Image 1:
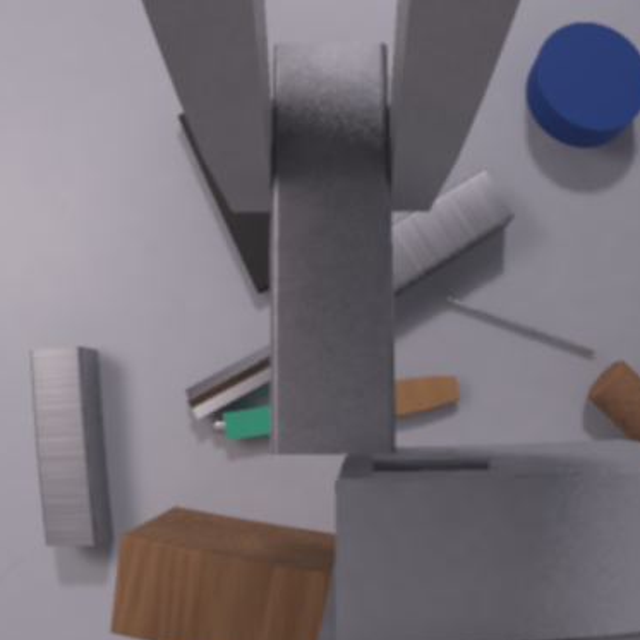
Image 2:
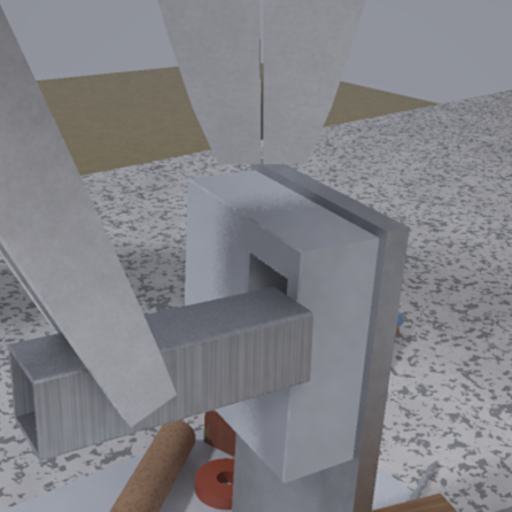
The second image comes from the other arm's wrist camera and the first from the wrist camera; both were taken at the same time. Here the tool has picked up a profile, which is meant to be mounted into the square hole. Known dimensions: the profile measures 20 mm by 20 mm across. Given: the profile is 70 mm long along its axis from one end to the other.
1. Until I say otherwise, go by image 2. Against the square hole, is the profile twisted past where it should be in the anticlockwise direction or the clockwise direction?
anticlockwise
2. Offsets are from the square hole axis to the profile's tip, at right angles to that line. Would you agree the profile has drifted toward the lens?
Yes
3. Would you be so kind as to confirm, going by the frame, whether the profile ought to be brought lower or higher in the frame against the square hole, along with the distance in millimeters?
Higher, 10.4 mm
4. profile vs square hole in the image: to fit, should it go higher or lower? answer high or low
high
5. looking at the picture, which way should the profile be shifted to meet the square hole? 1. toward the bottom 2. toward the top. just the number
2
